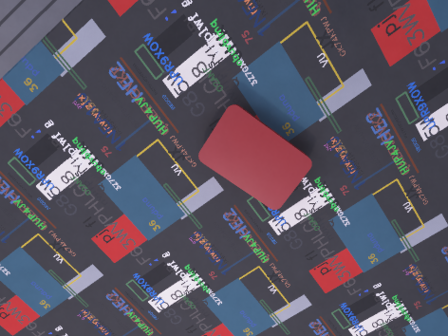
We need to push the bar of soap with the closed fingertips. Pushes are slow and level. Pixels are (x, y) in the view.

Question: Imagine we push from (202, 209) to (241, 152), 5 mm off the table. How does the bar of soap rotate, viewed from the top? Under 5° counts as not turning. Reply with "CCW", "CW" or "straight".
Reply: CW
